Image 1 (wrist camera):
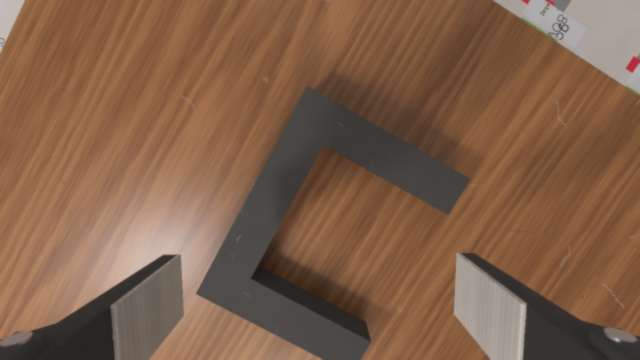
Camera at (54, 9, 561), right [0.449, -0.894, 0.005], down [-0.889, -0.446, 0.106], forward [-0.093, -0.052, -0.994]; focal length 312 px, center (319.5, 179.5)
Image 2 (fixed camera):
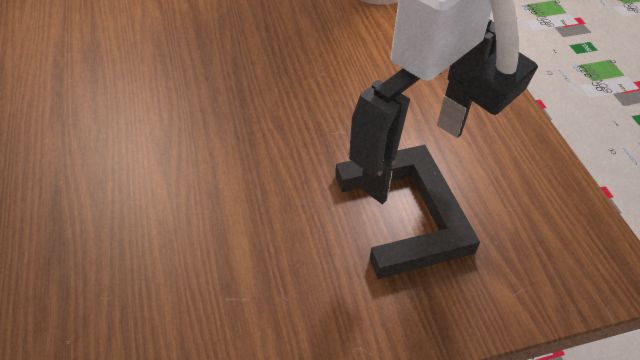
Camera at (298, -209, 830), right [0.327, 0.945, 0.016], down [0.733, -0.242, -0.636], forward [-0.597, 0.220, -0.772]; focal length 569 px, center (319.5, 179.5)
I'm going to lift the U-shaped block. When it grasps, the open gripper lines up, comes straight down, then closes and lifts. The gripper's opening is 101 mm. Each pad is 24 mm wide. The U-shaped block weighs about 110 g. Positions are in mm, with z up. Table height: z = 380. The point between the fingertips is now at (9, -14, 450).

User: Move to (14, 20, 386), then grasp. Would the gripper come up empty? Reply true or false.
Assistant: false

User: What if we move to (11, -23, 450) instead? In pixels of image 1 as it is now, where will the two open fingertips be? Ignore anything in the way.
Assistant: (206, 290) and (478, 288)

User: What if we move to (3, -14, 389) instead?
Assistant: (225, 245) and (403, 245)

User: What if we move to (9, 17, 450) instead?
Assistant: (104, 248) and (380, 247)

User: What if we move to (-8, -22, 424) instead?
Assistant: (207, 298) and (426, 297)

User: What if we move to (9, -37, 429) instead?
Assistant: (251, 285) and (478, 284)

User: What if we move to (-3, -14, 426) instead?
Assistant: (195, 284) and (418, 283)

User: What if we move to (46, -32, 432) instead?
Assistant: (276, 208) and (516, 206)

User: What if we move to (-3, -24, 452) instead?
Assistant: (191, 328) and (464, 326)
